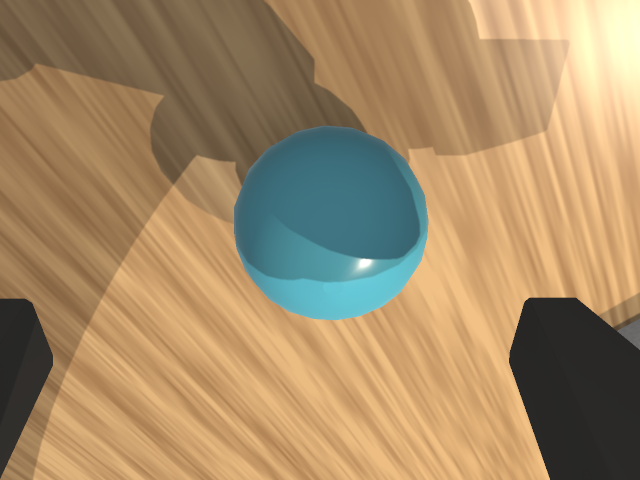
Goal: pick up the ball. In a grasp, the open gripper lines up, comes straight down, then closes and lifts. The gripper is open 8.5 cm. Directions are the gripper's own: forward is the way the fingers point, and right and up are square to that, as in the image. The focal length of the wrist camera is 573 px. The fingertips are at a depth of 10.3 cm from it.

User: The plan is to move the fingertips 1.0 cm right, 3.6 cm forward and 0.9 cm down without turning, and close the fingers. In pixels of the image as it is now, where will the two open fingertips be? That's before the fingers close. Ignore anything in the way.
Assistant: [152, 248] and [507, 247]

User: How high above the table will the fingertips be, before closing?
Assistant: 2.8 cm

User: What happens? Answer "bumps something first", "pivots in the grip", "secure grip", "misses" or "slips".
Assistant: secure grip

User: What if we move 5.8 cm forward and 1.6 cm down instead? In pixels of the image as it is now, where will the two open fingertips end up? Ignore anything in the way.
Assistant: [138, 219] and [445, 219]
